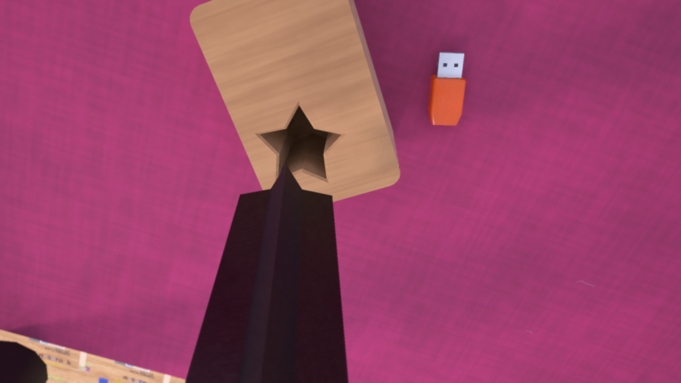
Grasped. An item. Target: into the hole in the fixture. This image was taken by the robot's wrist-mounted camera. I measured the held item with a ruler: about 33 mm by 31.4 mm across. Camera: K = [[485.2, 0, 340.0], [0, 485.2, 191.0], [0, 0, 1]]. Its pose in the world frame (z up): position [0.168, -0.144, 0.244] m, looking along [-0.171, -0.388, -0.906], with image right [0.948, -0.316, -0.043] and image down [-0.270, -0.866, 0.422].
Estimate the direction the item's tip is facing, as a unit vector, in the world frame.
[-0.09, 0.05, -1.00]
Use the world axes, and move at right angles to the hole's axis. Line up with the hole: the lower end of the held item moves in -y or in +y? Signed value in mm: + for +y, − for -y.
+9.4
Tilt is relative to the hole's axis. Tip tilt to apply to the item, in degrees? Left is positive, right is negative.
-6°
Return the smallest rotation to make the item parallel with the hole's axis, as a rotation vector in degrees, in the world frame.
[-3, -5, 0]
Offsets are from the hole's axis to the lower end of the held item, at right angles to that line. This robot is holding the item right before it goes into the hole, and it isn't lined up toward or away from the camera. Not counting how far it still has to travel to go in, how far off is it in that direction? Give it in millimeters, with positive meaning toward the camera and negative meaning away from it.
-10.2 mm
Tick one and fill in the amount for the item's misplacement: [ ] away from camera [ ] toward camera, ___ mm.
Away from camera, 10.2 mm
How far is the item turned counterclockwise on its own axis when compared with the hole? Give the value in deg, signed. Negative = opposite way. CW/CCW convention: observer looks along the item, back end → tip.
-3
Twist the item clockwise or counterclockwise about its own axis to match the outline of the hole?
counterclockwise
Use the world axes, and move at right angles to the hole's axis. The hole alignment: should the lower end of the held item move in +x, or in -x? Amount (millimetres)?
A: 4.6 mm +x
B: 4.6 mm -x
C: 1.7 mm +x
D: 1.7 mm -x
A
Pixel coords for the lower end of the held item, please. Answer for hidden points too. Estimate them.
x=286, y=206
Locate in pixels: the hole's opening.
x=300, y=147
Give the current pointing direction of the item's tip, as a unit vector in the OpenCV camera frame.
[-0.05, -0.44, 0.90]
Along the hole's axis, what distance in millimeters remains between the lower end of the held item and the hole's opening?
34.6 mm
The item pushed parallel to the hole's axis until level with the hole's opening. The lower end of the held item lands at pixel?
x=298, y=170
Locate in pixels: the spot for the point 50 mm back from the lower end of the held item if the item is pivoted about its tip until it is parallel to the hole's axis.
x=260, y=288
